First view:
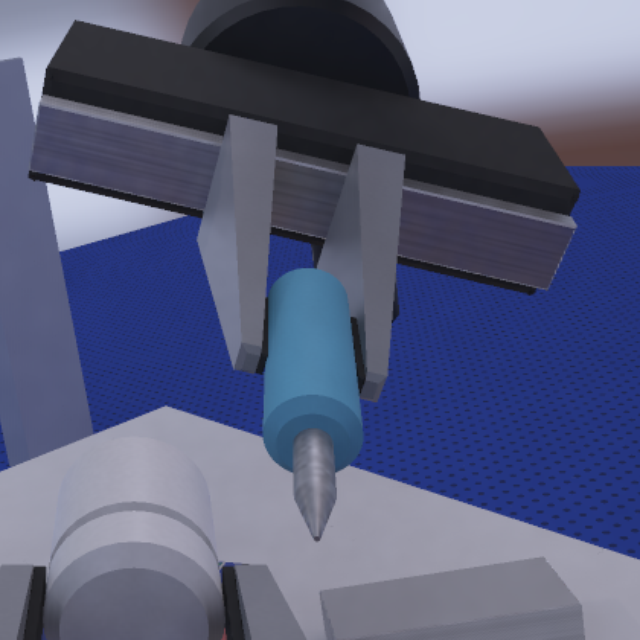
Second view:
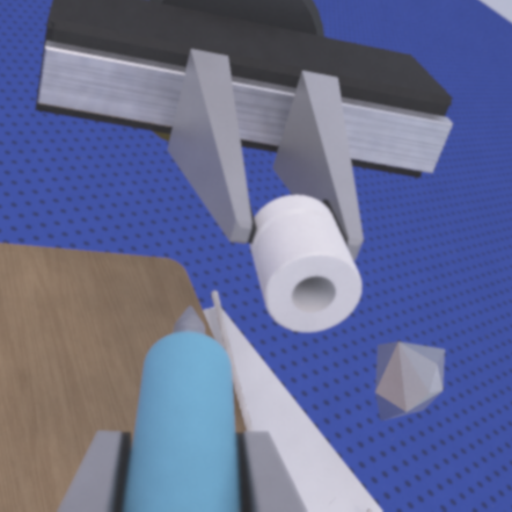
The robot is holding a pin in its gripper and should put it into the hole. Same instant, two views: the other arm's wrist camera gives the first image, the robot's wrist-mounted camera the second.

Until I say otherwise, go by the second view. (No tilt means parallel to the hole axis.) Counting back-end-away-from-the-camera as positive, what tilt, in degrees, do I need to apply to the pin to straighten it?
10.4 degrees

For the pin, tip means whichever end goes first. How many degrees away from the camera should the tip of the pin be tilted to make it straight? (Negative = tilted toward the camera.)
-10.4°
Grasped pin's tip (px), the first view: (316, 538)
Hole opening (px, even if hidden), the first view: (134, 503)
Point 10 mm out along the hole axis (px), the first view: (134, 463)
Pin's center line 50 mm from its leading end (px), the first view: (309, 342)
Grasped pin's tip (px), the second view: (190, 308)
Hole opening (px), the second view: (313, 294)
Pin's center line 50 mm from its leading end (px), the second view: (182, 480)
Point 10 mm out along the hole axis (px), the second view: (325, 326)
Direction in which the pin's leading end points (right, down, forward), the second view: [0.03, -0.36, 0.93]
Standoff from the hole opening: 0.15 cm
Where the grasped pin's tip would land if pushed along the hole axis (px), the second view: (189, 303)
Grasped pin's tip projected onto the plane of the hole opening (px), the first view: (318, 545)

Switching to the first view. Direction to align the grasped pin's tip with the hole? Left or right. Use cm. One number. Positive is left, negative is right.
2.25

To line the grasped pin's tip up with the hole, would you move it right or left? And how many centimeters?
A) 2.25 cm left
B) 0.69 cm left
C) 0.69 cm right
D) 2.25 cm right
A
